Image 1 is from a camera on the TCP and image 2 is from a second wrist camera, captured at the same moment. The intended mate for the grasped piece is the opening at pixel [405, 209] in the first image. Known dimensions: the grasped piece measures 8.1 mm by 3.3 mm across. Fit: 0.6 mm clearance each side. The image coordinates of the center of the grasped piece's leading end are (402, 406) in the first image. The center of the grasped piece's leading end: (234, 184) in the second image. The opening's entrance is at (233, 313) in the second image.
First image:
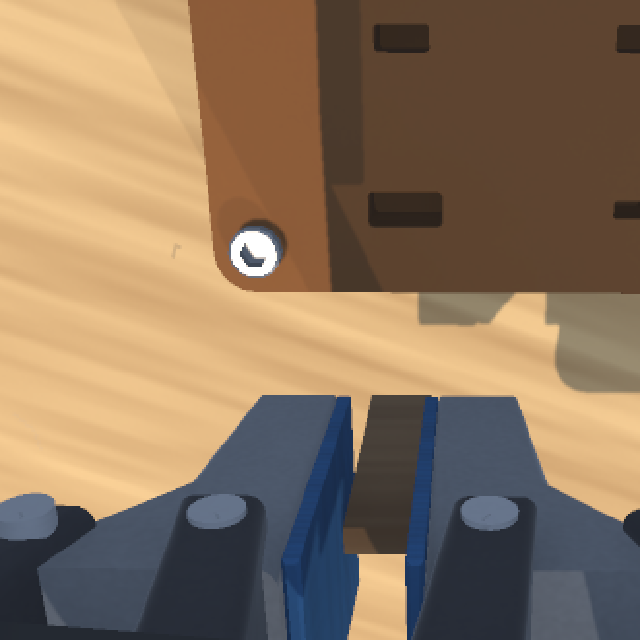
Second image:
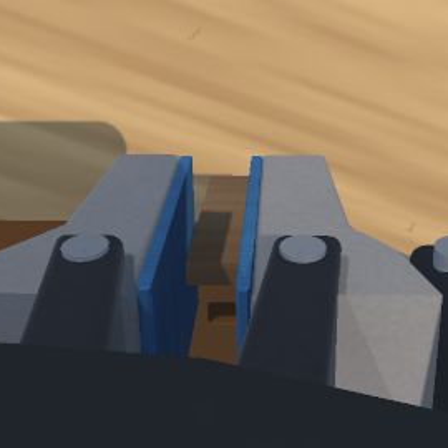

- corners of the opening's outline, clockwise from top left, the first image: (367, 191), (441, 191), (442, 226), (368, 226)
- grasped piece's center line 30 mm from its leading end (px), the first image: (383, 535)
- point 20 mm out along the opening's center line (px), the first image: (392, 251)
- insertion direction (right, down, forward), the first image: [0.00, -0.38, 0.93]
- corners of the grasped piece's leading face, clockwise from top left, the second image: (210, 175), (258, 175), (258, 193), (211, 193)
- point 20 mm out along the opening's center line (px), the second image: (224, 385)
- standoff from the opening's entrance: 1 mm
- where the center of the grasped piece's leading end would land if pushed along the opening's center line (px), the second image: (235, 181)
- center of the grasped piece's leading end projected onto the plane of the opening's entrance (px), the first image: (403, 401)
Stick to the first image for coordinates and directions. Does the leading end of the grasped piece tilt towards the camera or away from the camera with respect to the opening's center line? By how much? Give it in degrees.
towards, 2°
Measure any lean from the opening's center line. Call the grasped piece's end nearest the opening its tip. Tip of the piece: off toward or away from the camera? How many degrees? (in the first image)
Toward, 2°
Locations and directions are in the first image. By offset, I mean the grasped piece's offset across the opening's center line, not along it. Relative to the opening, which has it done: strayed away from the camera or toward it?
away
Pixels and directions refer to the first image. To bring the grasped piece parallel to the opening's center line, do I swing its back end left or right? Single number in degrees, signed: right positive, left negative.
-1
